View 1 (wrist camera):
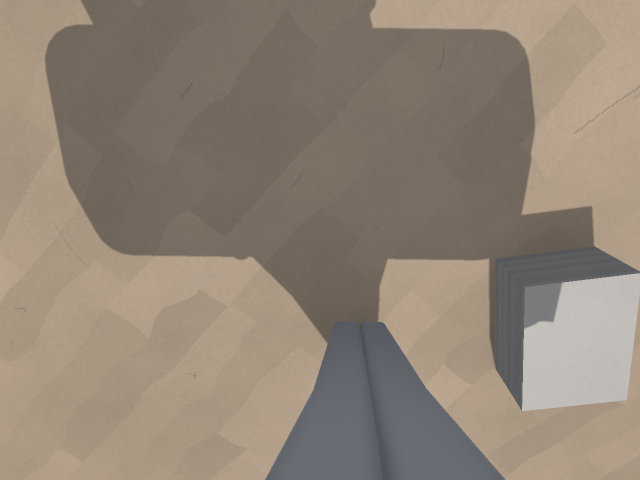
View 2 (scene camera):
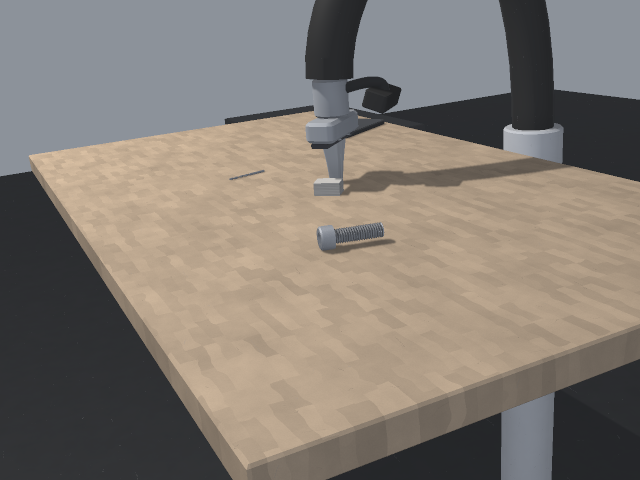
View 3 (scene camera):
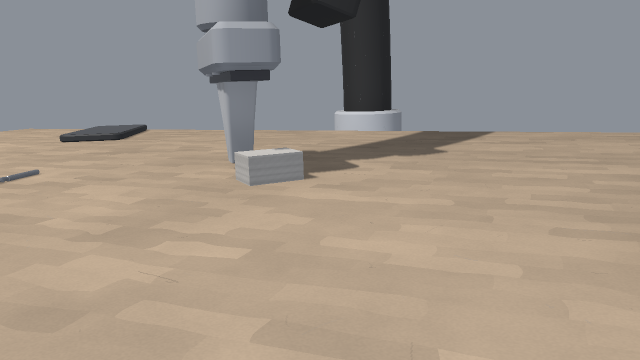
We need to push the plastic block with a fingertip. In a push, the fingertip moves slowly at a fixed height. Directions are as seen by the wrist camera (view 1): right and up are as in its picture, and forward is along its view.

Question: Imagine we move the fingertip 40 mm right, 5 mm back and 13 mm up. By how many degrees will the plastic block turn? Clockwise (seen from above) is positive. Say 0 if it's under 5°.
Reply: 13
